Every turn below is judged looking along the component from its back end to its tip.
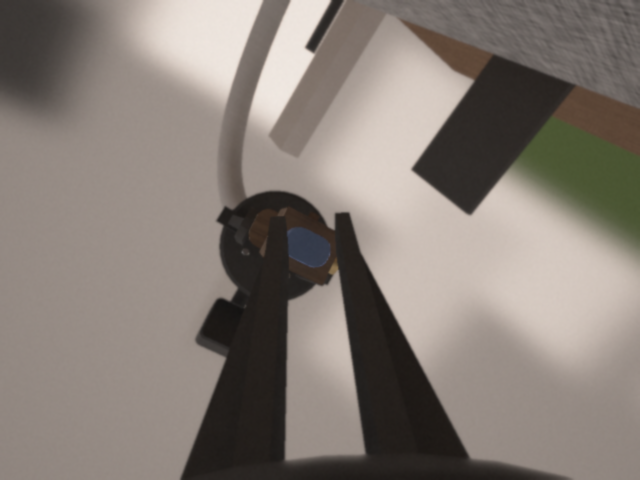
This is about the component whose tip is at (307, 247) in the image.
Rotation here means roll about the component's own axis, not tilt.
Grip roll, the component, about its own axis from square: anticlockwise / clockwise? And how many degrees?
4° clockwise

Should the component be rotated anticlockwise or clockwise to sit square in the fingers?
anticlockwise
